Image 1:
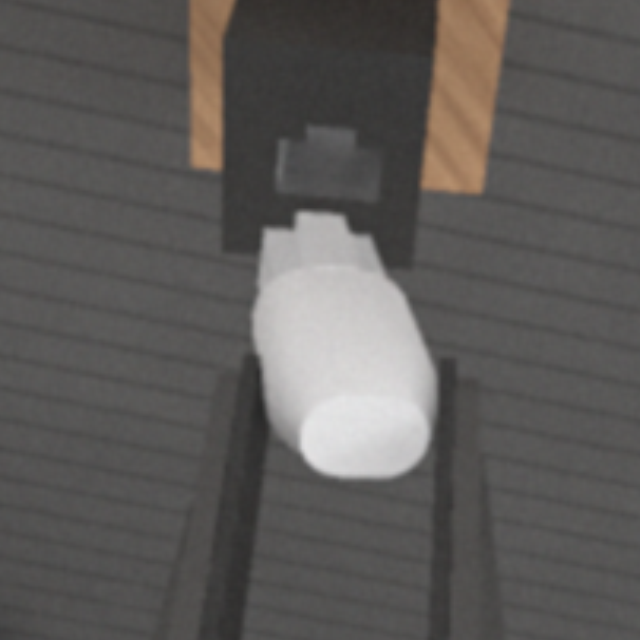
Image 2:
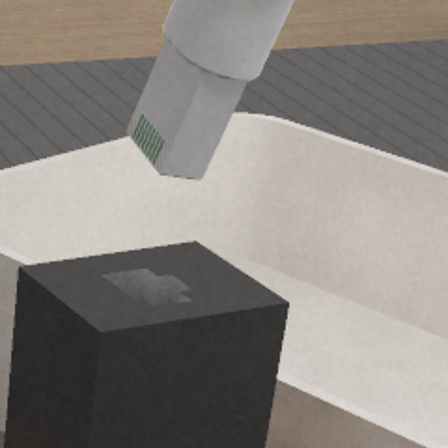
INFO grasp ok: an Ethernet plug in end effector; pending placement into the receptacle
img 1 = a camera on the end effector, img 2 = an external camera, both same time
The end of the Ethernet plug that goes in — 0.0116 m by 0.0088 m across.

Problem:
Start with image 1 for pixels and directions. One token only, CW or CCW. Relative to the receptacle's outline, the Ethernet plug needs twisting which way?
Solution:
CCW

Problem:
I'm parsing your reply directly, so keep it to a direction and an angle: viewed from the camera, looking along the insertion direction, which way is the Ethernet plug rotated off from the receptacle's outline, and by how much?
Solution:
clockwise 4.5°

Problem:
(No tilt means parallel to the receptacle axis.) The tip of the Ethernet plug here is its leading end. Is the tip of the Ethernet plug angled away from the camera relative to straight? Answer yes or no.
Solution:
yes

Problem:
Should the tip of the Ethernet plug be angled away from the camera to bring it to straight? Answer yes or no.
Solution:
no

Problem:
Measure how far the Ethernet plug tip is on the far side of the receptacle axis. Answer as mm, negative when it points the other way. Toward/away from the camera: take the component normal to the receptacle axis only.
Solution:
0

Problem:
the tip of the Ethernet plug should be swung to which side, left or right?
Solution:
right
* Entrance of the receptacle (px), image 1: [329, 170]
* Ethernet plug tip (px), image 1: [313, 259]
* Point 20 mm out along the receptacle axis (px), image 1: [312, 265]
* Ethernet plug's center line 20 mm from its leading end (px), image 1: [337, 340]
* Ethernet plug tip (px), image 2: [162, 157]
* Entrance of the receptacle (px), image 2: [146, 287]
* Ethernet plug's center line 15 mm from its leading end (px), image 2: [208, 54]
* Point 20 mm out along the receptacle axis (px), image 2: [162, 149]
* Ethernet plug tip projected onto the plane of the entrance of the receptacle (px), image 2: [146, 287]
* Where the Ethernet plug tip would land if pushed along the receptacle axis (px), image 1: [329, 170]
